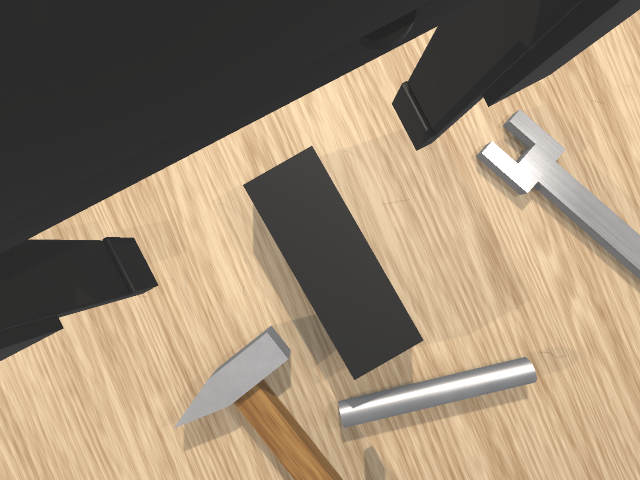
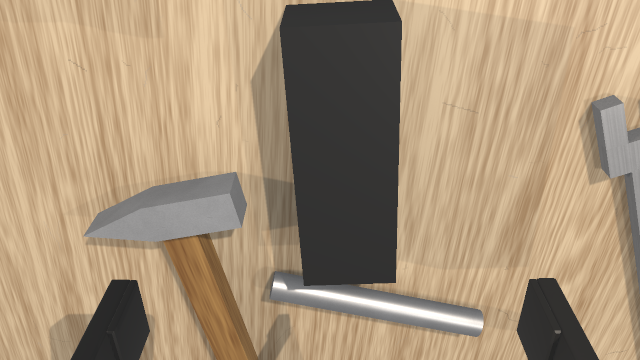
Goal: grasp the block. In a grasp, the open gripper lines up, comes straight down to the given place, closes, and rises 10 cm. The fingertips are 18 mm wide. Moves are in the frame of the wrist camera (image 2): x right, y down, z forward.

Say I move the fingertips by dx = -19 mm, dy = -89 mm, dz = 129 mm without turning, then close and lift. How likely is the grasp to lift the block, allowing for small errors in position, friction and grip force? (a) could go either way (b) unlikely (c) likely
b

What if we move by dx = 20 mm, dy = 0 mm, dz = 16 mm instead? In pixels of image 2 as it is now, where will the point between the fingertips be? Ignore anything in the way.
(399, 292)

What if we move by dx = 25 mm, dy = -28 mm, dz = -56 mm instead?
(504, 208)

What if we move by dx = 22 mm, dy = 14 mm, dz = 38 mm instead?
(394, 320)
